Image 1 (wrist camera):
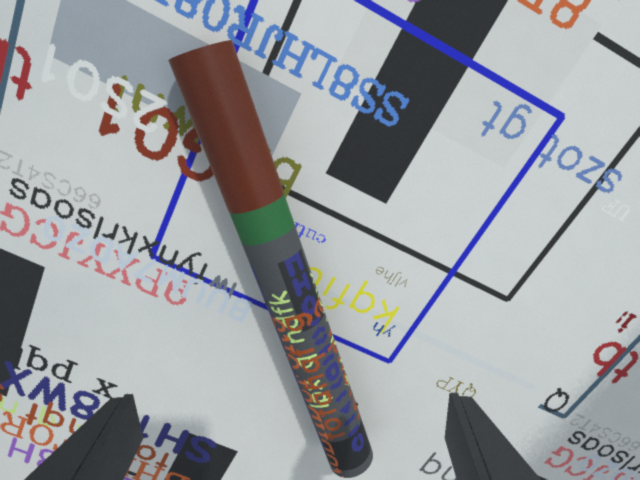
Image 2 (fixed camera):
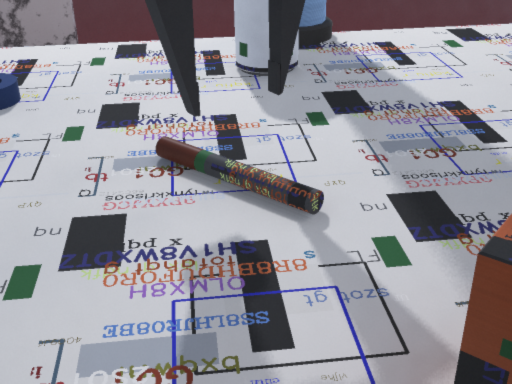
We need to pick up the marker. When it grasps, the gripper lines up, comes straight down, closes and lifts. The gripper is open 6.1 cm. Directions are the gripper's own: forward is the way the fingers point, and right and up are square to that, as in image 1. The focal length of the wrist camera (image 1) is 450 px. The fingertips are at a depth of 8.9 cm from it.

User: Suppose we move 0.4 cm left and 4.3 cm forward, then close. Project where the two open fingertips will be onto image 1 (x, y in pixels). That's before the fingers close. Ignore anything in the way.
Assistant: (182, 304) and (395, 302)

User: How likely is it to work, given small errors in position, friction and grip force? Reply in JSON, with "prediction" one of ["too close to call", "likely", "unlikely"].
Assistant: {"prediction": "unlikely"}
